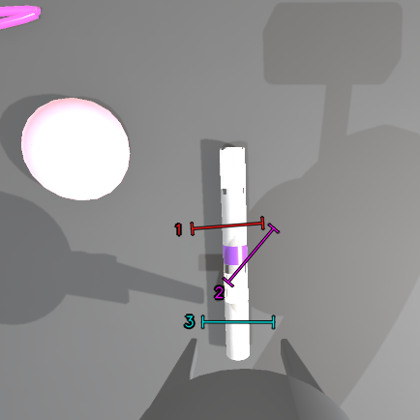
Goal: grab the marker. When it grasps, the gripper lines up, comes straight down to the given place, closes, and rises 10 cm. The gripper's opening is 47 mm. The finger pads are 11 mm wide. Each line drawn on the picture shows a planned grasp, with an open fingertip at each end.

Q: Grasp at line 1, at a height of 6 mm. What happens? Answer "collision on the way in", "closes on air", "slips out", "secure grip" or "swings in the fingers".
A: secure grip
